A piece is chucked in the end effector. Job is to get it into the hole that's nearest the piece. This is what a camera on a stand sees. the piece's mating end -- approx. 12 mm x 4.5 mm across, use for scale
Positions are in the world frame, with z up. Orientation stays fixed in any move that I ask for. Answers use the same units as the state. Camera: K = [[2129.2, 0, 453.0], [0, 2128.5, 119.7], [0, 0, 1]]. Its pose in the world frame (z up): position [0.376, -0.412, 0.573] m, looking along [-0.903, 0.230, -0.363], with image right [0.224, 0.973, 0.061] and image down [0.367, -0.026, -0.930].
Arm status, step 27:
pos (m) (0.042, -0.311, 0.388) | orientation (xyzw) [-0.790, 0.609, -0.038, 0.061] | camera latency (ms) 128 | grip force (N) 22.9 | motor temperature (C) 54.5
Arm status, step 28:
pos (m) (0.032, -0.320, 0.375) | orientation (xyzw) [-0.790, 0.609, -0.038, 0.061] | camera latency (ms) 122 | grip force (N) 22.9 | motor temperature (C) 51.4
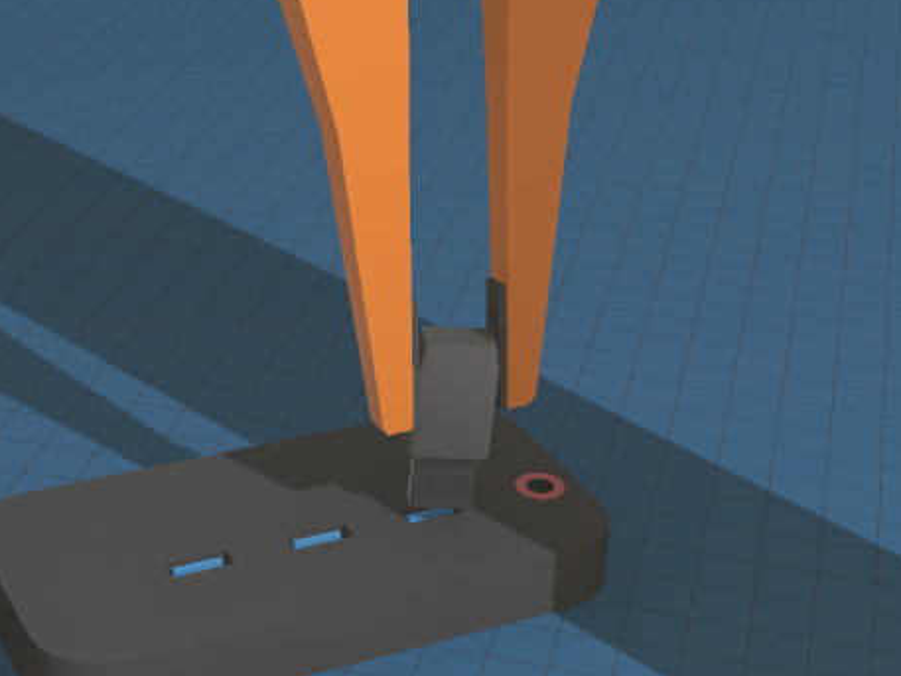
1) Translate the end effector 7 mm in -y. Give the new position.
(0.032, -0.327, 0.375)
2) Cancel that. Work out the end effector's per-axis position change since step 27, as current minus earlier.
(-0.010, -0.009, -0.013)
